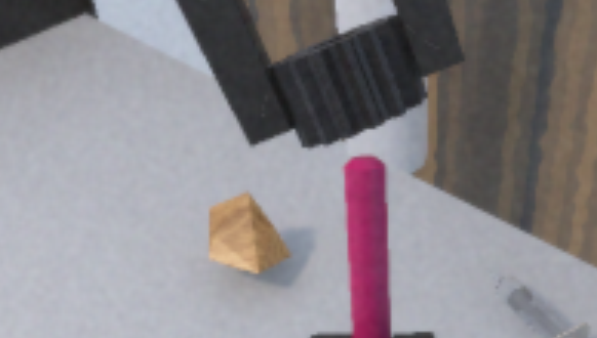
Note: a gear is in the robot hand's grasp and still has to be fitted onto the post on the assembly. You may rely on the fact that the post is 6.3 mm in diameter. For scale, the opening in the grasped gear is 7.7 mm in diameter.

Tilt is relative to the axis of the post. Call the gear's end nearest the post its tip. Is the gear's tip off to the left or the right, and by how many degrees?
The right, 20°
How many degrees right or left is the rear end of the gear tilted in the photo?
20° left.
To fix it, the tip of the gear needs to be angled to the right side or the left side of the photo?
It needs to be angled to the left side.
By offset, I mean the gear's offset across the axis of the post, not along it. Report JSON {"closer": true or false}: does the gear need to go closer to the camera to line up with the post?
{"closer": true}
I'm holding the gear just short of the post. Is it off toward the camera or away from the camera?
It's off away from the camera.
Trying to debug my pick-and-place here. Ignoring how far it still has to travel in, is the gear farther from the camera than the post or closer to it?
Farther
